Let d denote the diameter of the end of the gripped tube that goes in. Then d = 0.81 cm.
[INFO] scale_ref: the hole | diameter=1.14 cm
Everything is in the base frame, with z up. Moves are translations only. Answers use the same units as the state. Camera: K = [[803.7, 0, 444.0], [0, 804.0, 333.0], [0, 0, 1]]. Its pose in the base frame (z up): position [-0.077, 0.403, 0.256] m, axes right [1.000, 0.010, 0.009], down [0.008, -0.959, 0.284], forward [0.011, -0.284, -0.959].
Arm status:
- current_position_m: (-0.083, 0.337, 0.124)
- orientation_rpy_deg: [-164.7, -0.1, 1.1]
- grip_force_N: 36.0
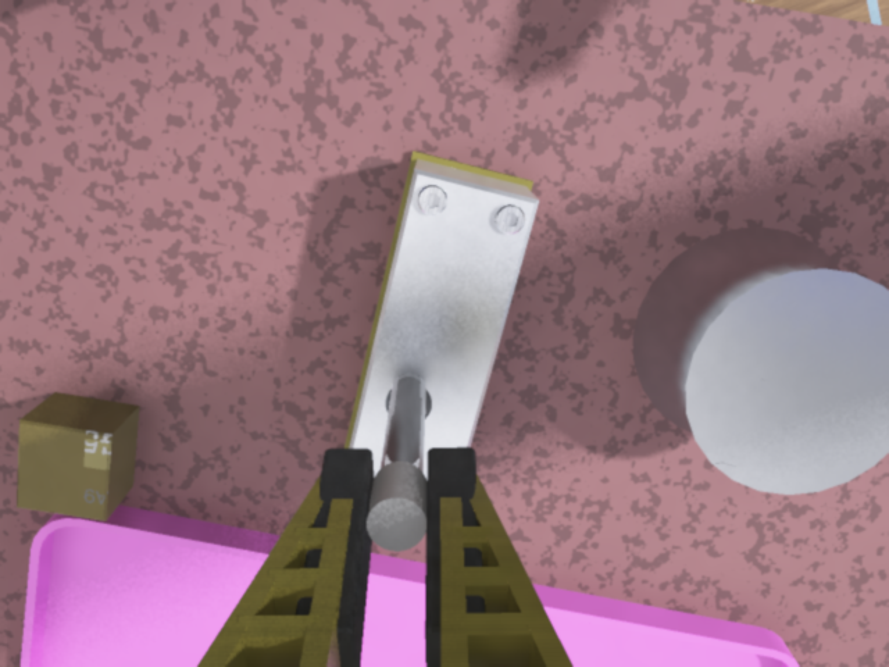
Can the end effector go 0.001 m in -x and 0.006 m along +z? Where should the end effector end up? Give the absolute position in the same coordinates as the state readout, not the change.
(-0.084, 0.337, 0.130)

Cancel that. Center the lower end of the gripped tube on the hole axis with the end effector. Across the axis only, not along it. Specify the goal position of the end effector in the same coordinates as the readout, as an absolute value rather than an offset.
(-0.083, 0.332, 0.124)
